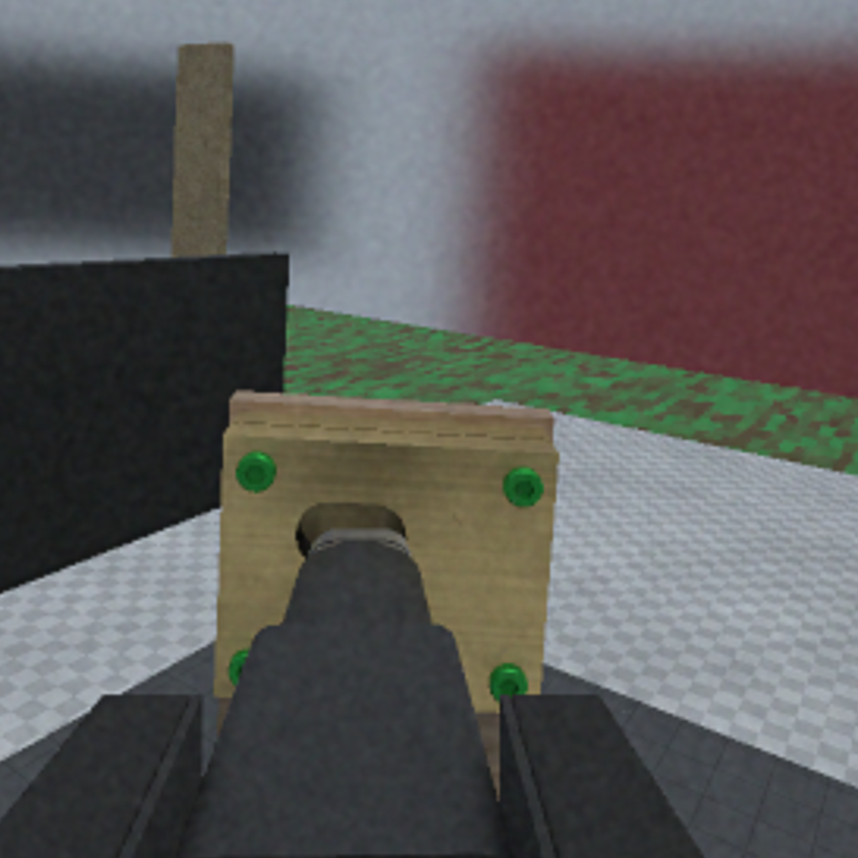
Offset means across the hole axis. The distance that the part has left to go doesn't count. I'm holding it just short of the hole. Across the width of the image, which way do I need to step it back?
To the left.
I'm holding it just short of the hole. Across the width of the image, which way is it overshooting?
To the right.
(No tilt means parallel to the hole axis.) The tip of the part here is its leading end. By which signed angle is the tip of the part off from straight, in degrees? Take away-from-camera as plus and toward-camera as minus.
+2.0°
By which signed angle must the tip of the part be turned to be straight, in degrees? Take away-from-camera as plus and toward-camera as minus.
-2.0°
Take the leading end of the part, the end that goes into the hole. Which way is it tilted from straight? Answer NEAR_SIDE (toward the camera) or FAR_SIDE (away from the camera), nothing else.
FAR_SIDE
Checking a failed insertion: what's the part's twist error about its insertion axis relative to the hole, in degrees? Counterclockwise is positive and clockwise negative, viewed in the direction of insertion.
3.2°
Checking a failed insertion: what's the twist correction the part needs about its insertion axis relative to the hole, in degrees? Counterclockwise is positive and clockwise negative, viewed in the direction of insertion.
-3.2°
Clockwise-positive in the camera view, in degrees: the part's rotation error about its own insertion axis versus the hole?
-3.2°
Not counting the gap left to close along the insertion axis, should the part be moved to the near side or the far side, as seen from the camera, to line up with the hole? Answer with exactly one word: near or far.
near
